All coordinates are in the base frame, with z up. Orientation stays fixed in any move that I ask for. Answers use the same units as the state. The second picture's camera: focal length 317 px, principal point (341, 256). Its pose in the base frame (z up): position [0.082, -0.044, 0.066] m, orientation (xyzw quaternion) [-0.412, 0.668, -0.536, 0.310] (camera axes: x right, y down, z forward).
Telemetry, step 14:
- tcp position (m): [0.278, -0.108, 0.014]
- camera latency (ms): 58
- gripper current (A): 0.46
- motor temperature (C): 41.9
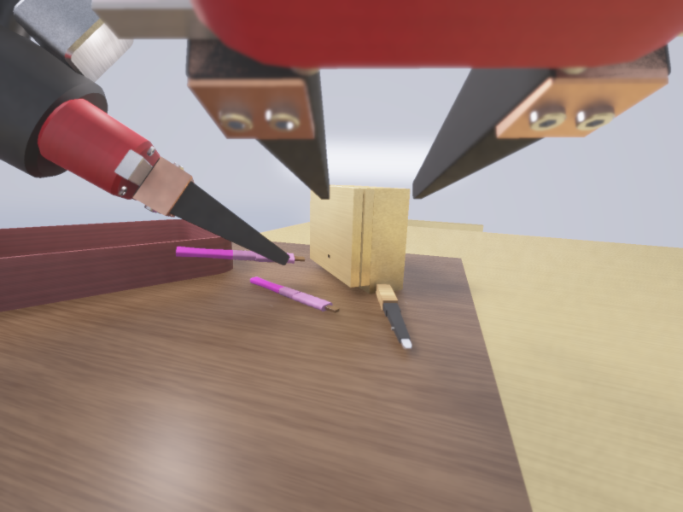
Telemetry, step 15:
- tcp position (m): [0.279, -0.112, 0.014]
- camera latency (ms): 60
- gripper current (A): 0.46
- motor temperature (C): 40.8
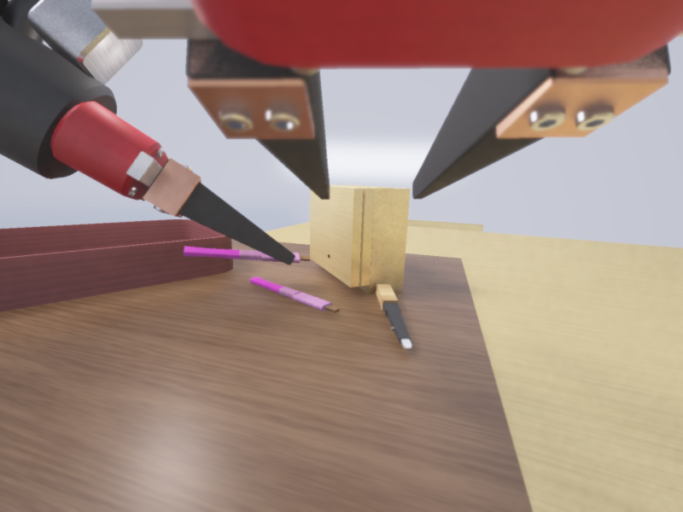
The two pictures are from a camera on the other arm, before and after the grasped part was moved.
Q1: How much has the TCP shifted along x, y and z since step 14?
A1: [0.001, -0.004, 0.000]
